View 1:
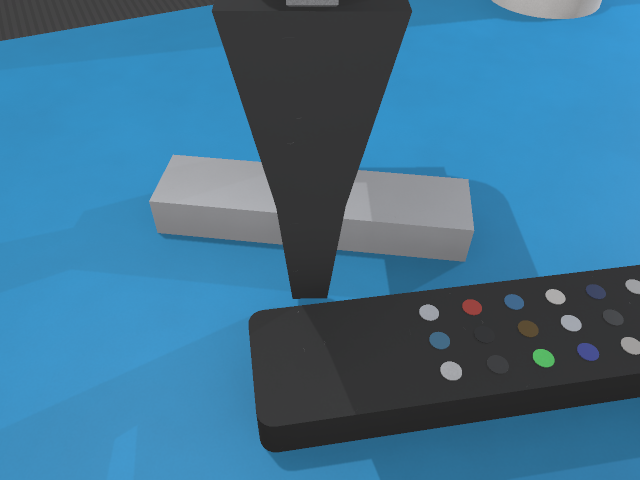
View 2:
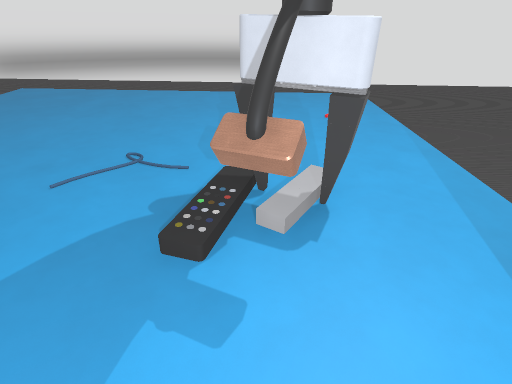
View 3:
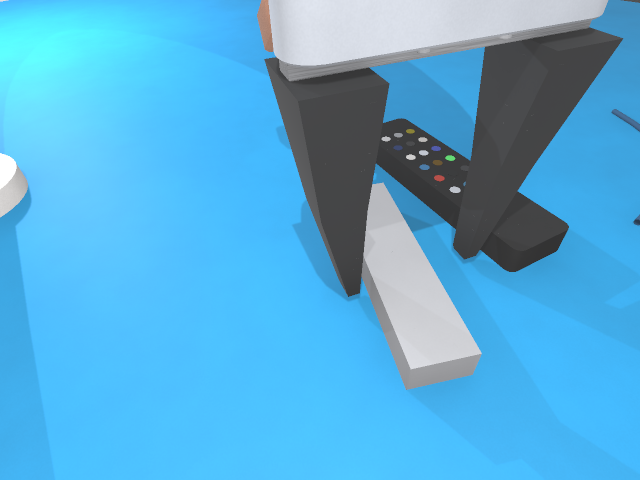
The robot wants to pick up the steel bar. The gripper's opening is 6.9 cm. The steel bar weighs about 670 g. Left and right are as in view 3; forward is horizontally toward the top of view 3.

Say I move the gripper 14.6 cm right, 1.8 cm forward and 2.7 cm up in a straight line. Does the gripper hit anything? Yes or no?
Yes
